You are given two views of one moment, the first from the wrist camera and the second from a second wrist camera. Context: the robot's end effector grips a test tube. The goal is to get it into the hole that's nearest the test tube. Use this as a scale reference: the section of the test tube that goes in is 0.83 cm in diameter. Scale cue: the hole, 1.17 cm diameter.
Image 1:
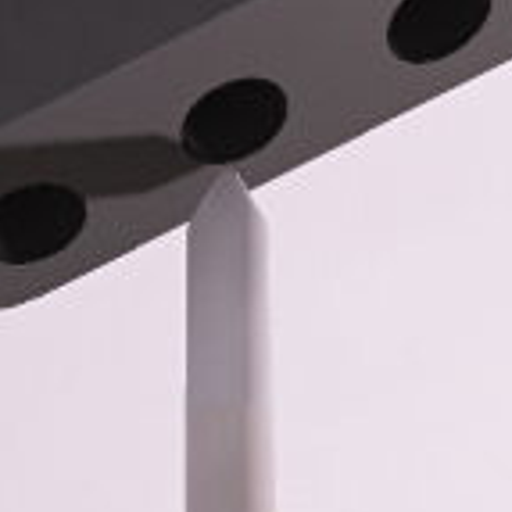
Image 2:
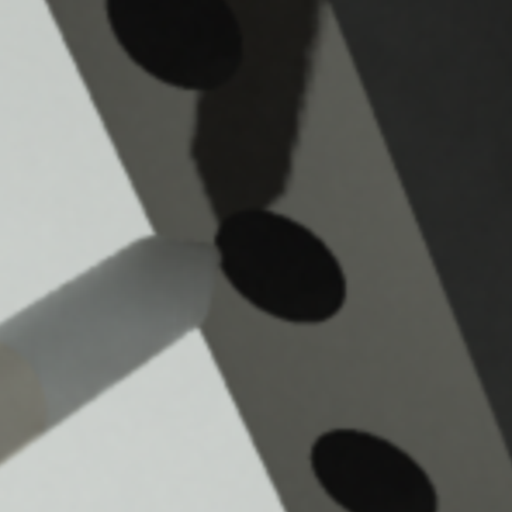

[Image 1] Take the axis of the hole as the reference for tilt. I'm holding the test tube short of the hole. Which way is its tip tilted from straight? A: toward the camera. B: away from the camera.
B
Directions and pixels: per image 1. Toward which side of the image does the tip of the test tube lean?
Right
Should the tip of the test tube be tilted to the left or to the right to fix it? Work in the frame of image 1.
The tip should be tilted to the left.
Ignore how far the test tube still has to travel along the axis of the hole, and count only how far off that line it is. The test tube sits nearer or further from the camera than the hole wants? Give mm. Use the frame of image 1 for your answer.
Further, 4 mm.
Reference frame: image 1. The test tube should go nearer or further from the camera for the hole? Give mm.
Nearer, 4 mm.
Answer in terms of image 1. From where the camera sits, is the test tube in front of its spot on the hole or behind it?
behind
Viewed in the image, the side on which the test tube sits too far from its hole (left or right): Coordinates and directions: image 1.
Left
